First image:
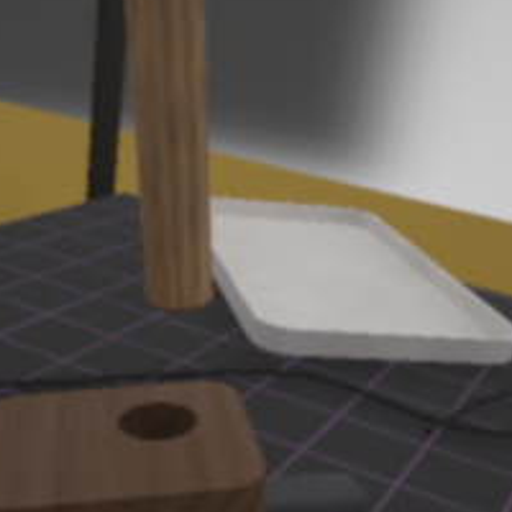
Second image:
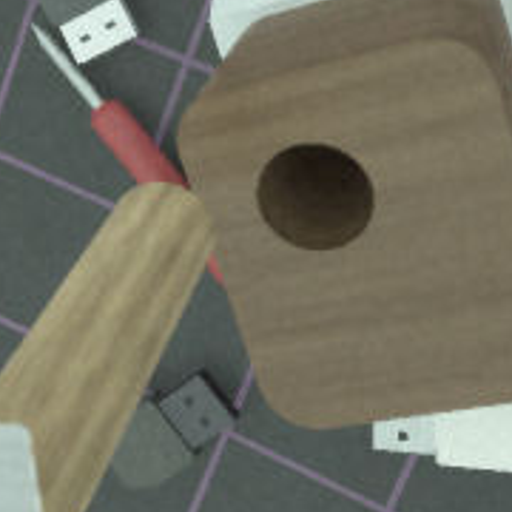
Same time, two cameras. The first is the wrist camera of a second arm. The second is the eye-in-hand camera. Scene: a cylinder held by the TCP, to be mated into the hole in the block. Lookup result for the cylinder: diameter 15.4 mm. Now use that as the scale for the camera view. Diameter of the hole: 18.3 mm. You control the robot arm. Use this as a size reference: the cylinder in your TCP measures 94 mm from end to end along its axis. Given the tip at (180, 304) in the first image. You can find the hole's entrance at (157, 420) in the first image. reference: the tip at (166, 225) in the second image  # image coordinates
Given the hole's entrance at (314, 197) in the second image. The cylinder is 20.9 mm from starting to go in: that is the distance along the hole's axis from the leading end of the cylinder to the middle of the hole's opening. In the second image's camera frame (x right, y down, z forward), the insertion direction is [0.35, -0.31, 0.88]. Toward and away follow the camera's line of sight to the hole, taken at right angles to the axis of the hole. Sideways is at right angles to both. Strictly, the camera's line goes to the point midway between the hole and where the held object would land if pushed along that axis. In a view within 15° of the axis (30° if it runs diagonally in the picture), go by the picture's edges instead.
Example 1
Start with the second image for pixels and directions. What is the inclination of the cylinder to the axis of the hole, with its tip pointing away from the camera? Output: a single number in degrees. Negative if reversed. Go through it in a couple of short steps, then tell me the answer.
If it were straight, the cylinder would be seen about 27° from end-on
It's seen about 28° from end-on
Its tail end leans 28 - 27 = 1° away from the camera, so its tip points toward the camera
Answer: -1
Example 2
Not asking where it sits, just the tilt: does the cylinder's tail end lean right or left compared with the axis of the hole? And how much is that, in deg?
0 deg
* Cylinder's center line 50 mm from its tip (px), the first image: (167, 70)
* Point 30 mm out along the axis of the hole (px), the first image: (150, 295)
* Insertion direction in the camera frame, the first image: [0.03, 0.85, 0.52]
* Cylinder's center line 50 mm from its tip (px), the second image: (64, 399)
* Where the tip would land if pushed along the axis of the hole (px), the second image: (197, 175)
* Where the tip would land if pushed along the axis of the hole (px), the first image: (183, 385)
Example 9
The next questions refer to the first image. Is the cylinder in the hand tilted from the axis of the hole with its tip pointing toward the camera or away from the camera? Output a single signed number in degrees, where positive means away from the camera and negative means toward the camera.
0
